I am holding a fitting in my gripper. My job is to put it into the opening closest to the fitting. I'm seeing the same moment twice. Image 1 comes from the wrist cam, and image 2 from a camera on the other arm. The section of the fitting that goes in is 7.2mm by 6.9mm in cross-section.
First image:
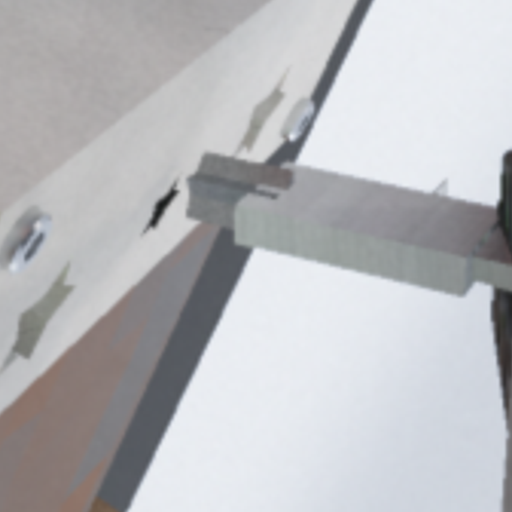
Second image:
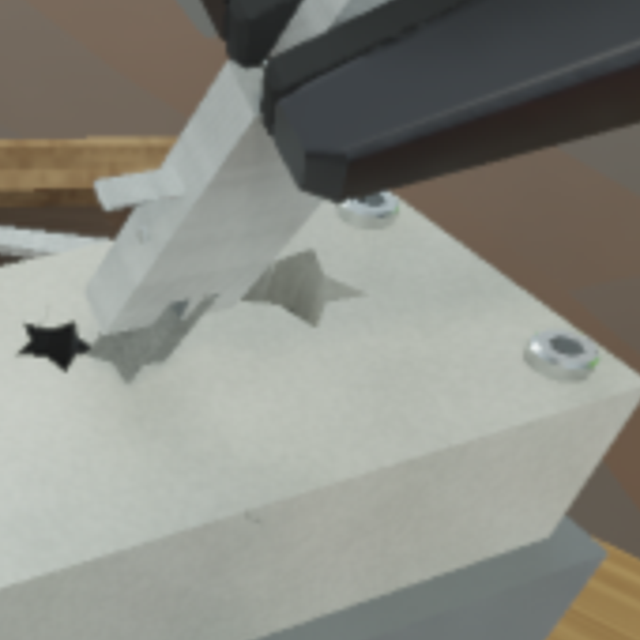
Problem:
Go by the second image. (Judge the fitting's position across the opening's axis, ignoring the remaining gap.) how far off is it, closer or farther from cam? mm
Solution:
closer, 3.6 mm
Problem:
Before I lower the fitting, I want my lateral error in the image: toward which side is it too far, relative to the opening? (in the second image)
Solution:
The right.
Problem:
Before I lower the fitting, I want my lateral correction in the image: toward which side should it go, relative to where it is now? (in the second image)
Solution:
The left.
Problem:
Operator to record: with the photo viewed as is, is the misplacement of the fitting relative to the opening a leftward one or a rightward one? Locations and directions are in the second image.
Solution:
Rightward
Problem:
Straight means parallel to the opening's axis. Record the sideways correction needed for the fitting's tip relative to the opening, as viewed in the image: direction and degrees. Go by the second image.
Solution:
Right, 15°
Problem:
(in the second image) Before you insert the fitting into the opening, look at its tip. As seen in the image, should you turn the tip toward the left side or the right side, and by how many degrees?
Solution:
The right side, 15 degrees
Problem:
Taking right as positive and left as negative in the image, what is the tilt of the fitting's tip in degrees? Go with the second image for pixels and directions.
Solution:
-15°
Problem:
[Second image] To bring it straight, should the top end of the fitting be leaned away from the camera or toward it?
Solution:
Lean it 18 degrees away from the camera.
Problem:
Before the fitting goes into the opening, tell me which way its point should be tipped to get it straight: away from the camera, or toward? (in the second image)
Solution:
Toward
